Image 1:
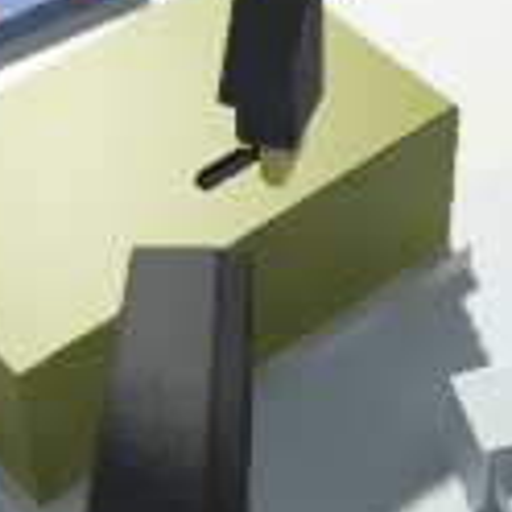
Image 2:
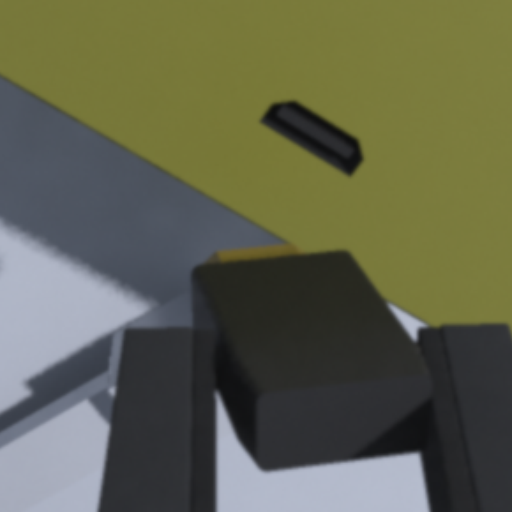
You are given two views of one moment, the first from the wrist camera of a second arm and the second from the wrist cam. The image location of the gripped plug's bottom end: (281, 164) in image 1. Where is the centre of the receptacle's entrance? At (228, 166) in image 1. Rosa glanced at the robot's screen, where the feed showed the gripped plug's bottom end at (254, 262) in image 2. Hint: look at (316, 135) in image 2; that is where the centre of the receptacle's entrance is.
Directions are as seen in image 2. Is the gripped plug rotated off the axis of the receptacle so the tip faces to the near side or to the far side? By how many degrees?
2° to the far side
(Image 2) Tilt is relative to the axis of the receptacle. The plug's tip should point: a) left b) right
b
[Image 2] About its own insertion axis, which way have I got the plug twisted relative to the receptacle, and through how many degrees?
Counterclockwise, through 34 degrees.
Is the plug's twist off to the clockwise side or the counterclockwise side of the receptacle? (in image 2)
counterclockwise
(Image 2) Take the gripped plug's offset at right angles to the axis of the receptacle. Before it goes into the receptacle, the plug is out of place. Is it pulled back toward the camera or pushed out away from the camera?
Pushed out
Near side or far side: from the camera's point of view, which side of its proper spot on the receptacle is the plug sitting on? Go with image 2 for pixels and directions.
Far side
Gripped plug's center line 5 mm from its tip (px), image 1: (281, 139)
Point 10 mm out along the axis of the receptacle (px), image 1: (226, 124)
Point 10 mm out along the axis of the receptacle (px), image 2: (322, 166)
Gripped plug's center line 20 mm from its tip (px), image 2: (294, 333)
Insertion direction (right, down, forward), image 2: [0.00, -0.48, 0.88]
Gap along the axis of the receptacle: 11.6 mm
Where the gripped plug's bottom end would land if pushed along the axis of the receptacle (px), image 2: (251, 222)
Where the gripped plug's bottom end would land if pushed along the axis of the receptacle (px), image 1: (282, 213)
